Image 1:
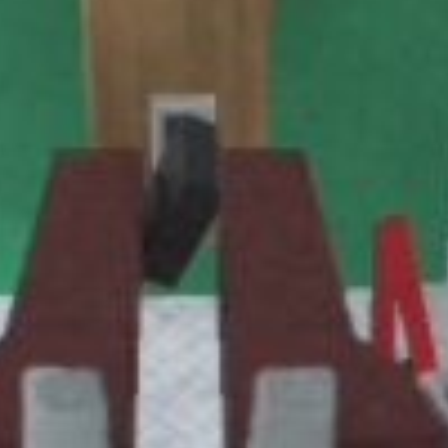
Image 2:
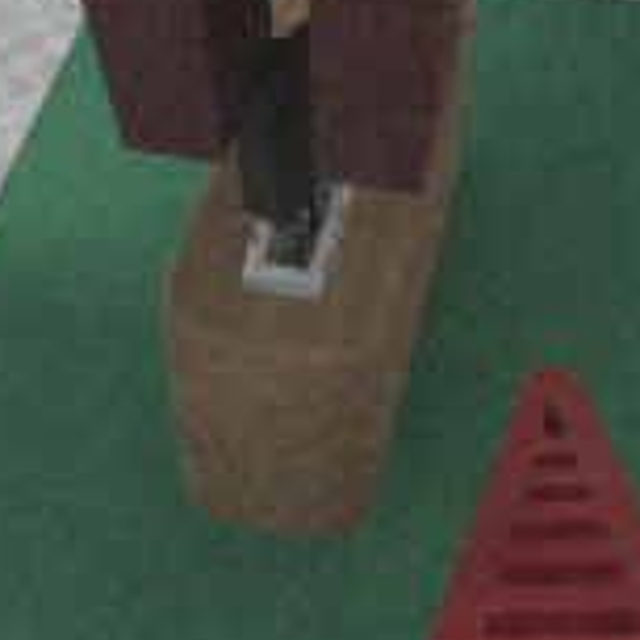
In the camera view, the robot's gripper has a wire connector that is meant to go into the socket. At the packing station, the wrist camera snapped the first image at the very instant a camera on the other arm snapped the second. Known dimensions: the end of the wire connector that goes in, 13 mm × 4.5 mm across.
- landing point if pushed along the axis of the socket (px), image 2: (301, 200)
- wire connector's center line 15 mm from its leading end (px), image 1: (179, 228)
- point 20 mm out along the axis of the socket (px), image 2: (299, 75)
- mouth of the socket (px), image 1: (182, 159)
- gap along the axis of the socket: 3.0 mm
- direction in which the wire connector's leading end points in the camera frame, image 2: [-0.01, 0.59, 0.80]
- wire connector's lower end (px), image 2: (300, 180)
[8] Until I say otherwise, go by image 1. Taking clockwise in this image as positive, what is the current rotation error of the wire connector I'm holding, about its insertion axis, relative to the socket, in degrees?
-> +23°
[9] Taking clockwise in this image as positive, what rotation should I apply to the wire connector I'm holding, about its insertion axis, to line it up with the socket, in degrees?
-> -23°
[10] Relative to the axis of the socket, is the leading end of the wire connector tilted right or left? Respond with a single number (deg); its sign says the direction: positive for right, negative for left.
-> 2
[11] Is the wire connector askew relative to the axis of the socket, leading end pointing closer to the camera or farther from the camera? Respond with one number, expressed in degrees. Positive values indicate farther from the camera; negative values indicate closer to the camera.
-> -2
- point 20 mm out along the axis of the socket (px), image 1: (189, 250)
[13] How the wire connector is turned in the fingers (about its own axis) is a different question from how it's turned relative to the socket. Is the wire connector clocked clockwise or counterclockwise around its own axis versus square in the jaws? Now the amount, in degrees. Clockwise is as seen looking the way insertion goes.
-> clockwise, 23°
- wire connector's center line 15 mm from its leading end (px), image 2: (293, 76)
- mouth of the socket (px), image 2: (301, 217)
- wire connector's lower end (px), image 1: (179, 157)
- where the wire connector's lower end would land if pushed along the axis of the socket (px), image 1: (178, 144)
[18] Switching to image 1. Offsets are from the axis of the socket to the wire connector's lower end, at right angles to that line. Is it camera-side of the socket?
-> Yes.
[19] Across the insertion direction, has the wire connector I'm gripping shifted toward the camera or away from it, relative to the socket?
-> It has shifted toward the camera.
